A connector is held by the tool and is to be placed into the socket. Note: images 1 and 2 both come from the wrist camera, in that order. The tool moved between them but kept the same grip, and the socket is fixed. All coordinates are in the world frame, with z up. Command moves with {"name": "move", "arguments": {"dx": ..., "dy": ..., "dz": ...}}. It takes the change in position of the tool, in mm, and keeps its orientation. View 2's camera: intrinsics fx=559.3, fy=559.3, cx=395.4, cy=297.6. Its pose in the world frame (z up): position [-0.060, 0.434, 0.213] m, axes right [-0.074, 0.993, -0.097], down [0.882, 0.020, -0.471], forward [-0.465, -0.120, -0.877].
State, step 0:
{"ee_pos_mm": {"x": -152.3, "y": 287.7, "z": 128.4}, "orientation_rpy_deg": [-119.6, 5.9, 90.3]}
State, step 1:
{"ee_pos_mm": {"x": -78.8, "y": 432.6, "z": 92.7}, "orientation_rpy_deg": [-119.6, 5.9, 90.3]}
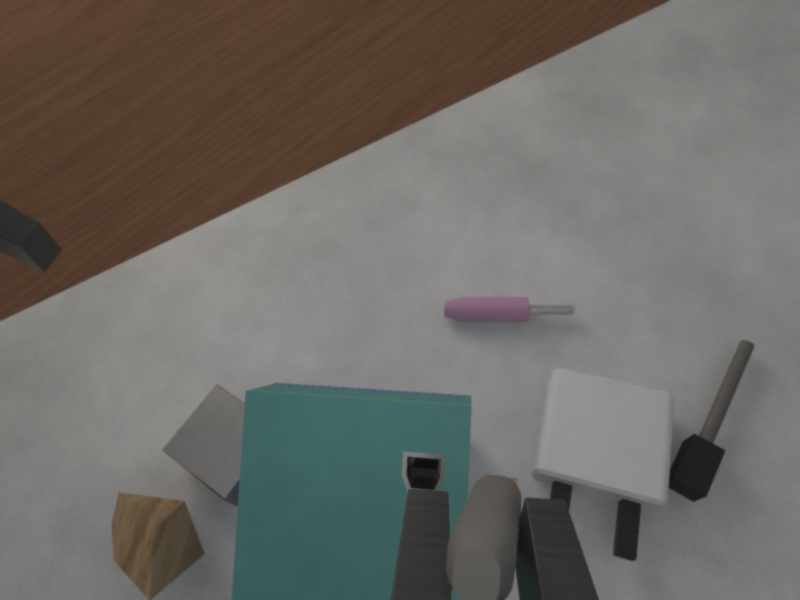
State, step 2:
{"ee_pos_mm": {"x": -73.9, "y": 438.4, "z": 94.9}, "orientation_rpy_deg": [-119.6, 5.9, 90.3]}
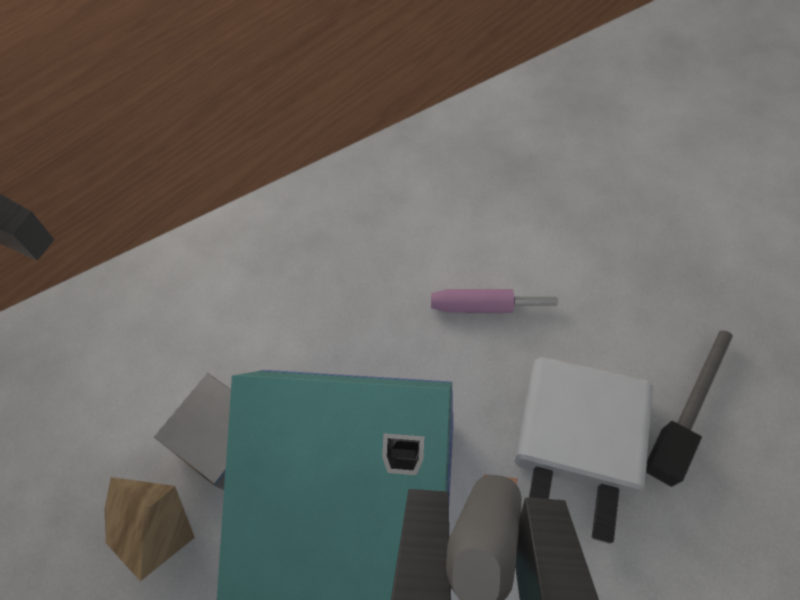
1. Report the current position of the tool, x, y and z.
{"x": -73.9, "y": 438.4, "z": 94.9}
